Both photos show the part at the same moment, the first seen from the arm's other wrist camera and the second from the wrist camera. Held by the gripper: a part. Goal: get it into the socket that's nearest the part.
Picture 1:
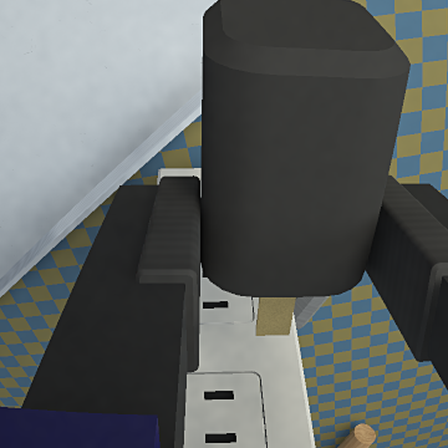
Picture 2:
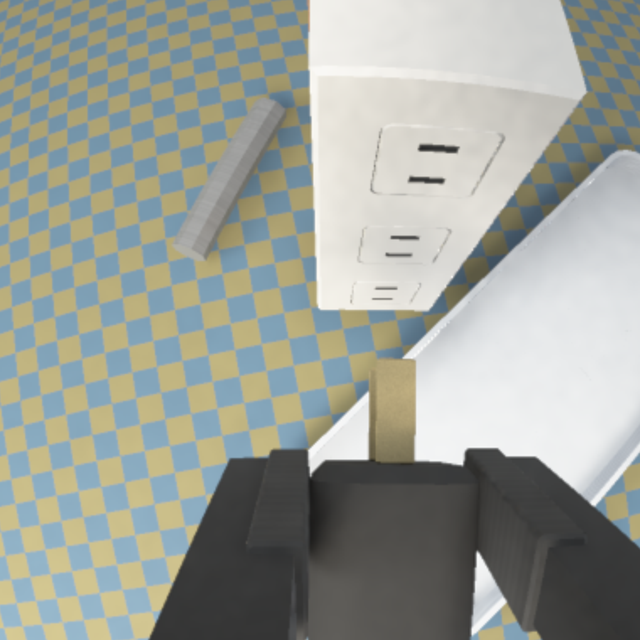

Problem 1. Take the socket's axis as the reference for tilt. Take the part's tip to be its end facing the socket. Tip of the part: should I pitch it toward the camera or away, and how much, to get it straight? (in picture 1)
Away, 2°

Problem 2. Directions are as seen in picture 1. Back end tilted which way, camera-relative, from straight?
Away from the camera.

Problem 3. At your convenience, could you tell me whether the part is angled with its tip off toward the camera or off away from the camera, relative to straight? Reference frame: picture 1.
Toward

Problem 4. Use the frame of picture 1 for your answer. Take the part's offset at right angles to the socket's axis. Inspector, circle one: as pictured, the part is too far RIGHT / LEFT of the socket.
Right

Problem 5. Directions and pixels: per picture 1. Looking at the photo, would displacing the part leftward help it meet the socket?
Yes

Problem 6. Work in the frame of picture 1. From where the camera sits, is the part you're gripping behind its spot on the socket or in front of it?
Behind
